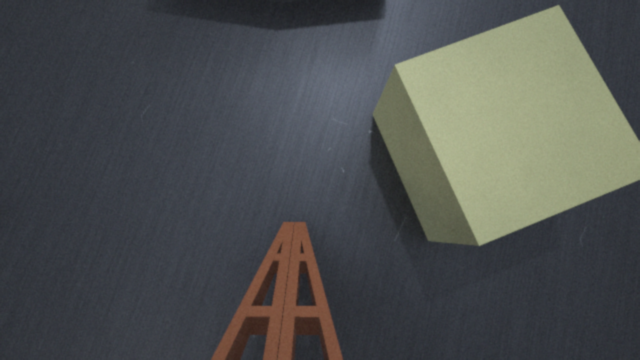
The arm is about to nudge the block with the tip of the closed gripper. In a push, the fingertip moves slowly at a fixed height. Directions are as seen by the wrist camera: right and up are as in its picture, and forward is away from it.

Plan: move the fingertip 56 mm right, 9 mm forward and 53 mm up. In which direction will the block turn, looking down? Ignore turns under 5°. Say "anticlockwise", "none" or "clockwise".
clockwise

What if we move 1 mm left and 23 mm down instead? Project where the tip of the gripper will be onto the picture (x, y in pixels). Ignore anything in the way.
[292, 284]
